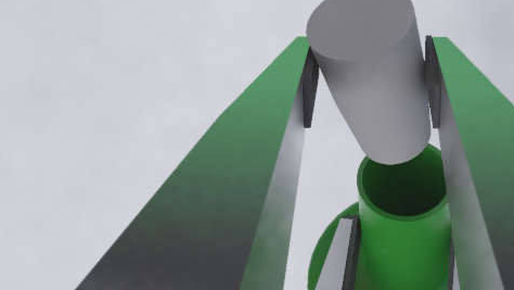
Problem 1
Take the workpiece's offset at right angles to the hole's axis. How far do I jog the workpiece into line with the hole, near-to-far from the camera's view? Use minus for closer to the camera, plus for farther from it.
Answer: -2.4 mm
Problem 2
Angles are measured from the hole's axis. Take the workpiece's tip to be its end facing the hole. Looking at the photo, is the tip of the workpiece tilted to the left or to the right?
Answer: To the right.
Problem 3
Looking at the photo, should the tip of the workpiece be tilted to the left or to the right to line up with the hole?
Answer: To the left.
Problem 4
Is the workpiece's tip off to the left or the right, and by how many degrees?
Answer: The right, 10°
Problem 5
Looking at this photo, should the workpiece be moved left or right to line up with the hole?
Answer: It should be moved right.
